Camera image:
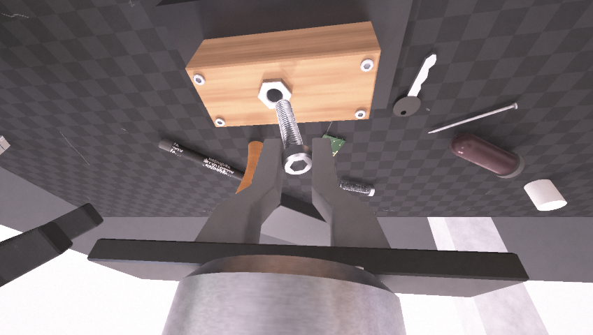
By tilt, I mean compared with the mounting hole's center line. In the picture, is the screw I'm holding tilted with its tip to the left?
Yes

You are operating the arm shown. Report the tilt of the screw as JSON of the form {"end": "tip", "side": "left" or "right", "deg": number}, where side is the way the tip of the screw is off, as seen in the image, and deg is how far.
{"end": "tip", "side": "left", "deg": 13.3}

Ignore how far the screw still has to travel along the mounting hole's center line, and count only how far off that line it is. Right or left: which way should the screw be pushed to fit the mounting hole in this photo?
It should be pushed to the left.

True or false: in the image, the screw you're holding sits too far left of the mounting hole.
False

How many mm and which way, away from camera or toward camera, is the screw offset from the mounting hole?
2 mm toward the camera.

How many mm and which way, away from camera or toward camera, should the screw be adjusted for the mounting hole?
2 mm away from the camera.

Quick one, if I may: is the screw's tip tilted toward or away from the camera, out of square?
Away

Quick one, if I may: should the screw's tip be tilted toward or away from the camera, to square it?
Toward
